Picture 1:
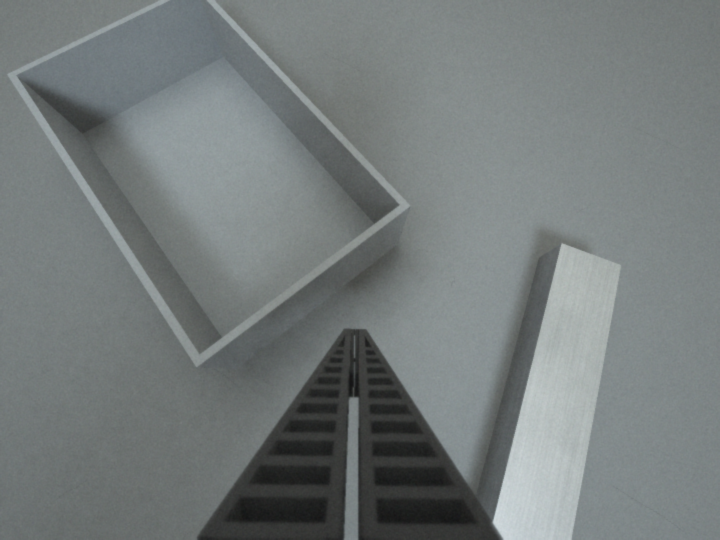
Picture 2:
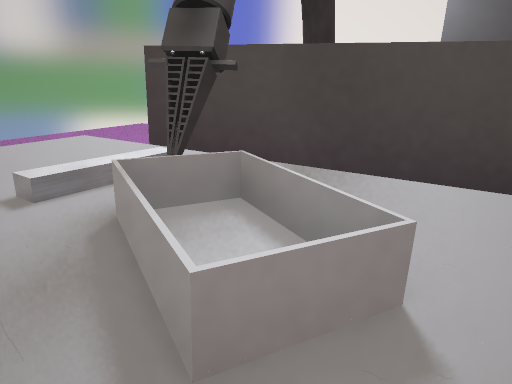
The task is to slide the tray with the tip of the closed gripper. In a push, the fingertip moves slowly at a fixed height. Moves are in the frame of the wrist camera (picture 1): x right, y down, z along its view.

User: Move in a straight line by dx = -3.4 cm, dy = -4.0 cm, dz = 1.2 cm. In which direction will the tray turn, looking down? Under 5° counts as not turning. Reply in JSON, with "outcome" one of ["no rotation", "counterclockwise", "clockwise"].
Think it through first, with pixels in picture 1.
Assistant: The push goes from (354, 339) to (291, 258).
In picture 1, it goes mostly up.
The center of mass is at (221, 172). Projected to the push's height, it's at (203, 146).
The push's line passes through the center of mass.
Pushing up, through the center of mass, slides it with almost no turn.
Answer: {"outcome": "no rotation"}
